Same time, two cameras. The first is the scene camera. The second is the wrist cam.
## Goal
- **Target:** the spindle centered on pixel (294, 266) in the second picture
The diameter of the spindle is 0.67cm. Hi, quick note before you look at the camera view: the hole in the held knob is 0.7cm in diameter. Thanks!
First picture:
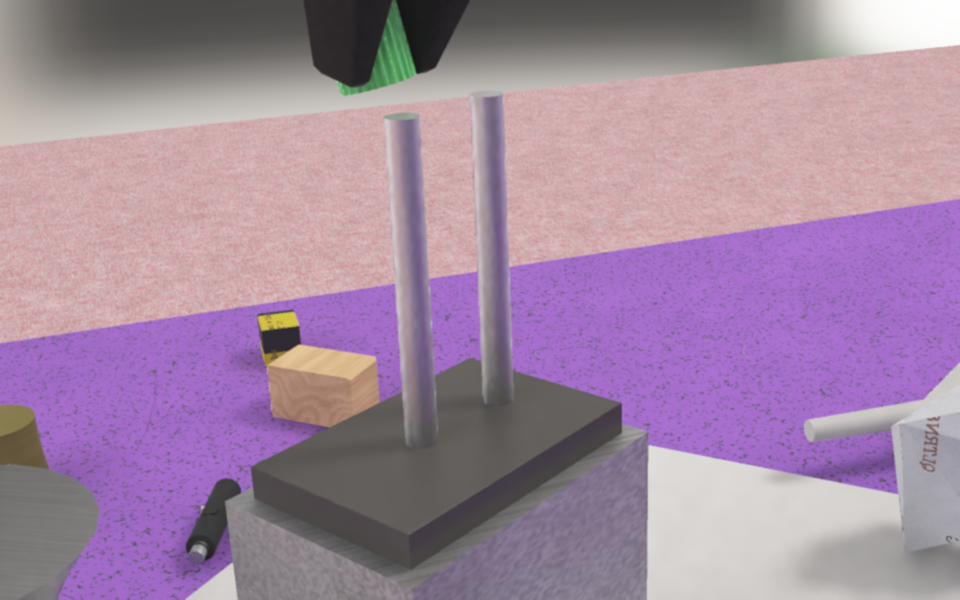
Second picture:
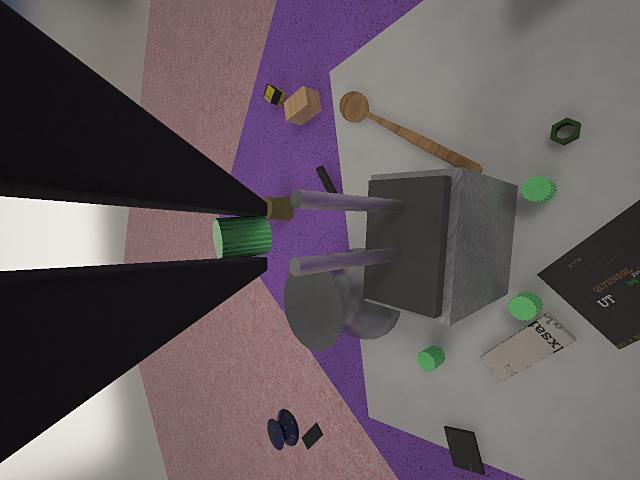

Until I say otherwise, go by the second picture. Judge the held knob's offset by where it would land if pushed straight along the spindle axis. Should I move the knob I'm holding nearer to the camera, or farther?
I should move it nearer.

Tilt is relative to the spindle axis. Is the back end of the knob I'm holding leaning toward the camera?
No.

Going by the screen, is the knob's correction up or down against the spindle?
The correction is down on the screen.

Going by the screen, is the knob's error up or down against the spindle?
The error is up on the screen.

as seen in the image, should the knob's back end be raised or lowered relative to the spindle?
it should be raised.
